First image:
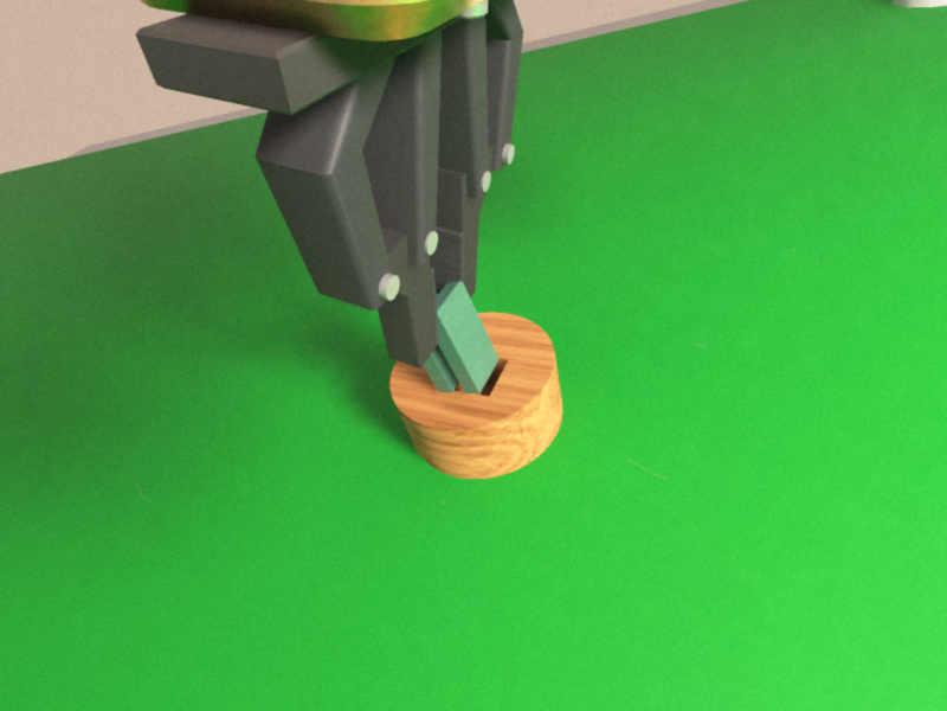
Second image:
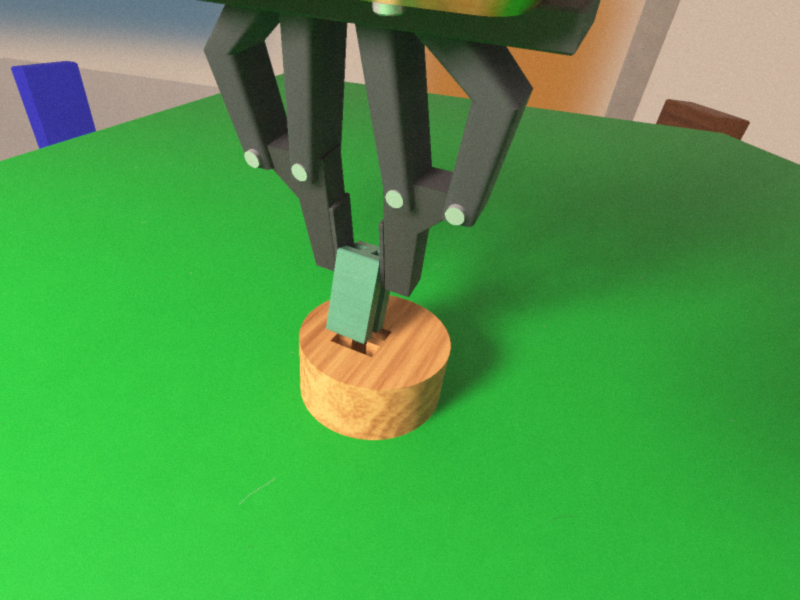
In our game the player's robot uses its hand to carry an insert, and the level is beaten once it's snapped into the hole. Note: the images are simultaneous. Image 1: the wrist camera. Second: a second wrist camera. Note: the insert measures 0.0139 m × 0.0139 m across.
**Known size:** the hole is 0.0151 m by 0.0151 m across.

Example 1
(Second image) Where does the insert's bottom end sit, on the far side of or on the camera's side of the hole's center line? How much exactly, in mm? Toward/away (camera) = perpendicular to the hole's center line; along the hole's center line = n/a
far side, 1.5 mm
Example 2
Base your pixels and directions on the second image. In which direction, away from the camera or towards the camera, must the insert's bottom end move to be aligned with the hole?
towards
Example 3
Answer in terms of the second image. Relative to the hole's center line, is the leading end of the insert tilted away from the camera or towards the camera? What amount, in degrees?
towards, 10 degrees
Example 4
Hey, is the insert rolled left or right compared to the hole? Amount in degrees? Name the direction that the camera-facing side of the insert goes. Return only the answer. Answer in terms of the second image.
left, 1 degree
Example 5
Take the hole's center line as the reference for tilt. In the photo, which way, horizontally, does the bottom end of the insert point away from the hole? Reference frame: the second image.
Left
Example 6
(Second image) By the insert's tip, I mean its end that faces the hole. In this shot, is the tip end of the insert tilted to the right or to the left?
It's tilted to the left.
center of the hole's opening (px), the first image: (475, 374)
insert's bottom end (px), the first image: (469, 377)
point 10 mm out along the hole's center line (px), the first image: (468, 348)
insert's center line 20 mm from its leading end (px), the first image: (440, 321)
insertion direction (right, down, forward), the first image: [0.22, 0.73, 0.64]
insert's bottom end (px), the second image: (354, 329)
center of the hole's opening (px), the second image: (361, 336)
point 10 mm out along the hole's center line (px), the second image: (363, 311)
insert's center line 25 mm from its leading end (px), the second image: (367, 258)
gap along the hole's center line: 1.5 mm
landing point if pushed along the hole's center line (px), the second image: (354, 332)
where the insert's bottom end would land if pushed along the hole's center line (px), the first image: (470, 380)
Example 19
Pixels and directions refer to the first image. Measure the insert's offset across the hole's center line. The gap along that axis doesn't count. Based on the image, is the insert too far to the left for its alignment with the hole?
Yes
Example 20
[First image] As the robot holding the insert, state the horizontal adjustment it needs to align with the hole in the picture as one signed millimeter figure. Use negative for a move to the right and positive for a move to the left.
-1.9 mm
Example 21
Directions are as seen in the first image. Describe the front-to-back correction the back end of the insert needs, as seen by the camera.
Leaning toward the camera
